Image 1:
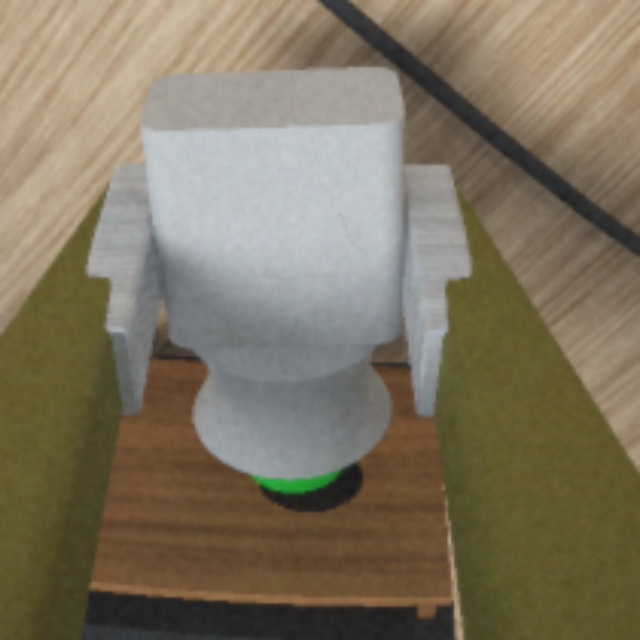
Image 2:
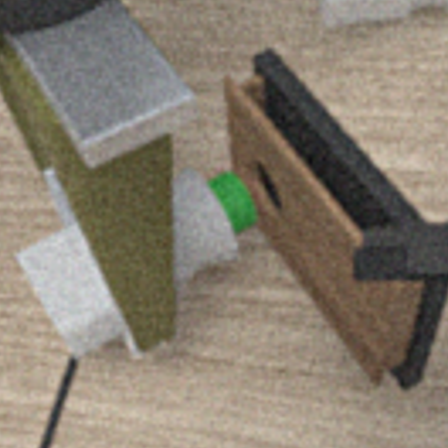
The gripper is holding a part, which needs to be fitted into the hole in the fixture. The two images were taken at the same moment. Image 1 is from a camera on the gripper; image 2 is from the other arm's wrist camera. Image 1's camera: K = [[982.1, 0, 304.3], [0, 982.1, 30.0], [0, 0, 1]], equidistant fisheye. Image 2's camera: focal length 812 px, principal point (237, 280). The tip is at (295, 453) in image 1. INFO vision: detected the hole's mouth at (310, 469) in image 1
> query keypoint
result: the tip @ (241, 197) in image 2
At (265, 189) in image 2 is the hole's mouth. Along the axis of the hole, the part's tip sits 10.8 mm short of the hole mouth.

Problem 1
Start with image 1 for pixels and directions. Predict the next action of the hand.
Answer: Tilt the part's tail end 2 degrees to the right, pivoting on its tip. Shift the part 2.8 mm to the right and 5.4 mm further from the camera. Then guide it straight in.
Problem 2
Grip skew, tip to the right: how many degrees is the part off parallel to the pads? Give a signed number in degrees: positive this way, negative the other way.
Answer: 2
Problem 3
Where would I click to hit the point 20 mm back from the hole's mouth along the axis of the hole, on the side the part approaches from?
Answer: (310, 399)
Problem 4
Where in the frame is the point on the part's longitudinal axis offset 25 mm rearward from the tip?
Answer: (288, 355)
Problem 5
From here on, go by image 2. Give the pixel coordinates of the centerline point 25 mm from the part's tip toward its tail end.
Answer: (178, 232)
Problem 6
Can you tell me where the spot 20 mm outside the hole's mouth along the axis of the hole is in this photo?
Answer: (215, 213)
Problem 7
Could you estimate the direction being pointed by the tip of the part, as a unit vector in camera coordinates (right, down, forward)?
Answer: [0.84, -0.49, 0.23]
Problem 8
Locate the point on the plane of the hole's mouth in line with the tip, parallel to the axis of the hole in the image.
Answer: (268, 183)
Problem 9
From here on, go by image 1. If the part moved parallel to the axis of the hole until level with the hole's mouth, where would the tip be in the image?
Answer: (295, 489)
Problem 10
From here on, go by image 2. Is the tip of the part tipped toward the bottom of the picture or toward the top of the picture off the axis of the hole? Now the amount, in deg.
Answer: up, 3 degrees
